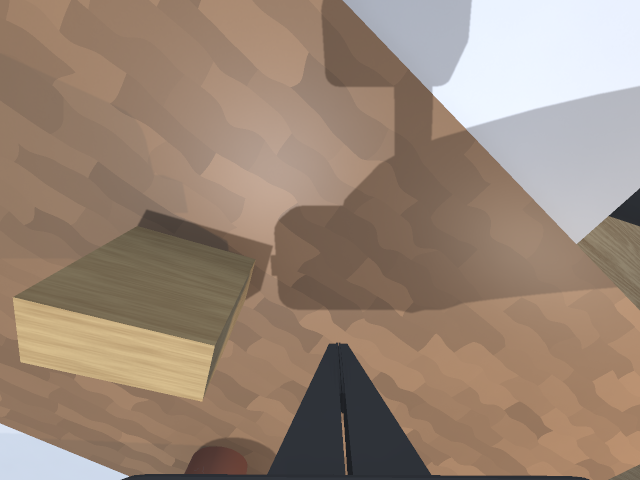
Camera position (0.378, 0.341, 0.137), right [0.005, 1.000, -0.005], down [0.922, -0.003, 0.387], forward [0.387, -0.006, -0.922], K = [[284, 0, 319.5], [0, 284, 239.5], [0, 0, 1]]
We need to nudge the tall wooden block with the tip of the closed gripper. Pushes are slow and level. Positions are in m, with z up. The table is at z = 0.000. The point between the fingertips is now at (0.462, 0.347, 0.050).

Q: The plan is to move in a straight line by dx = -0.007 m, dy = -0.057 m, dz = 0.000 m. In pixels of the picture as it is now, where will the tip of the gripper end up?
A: (192, 338)

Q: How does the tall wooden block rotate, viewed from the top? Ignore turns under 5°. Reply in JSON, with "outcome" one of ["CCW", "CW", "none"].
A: {"outcome": "none"}

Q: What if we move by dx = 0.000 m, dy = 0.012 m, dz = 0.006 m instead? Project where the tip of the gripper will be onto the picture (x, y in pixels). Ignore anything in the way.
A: (369, 364)

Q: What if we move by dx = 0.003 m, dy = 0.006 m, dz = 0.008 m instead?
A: (354, 373)

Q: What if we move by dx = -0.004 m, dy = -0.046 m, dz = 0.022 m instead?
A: (198, 395)

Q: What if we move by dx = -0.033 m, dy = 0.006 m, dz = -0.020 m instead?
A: (352, 253)

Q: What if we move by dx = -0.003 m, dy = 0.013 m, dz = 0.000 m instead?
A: (370, 346)

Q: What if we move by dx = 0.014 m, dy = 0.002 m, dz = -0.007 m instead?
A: (341, 363)

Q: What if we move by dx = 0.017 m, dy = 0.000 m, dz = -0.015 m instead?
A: (335, 355)
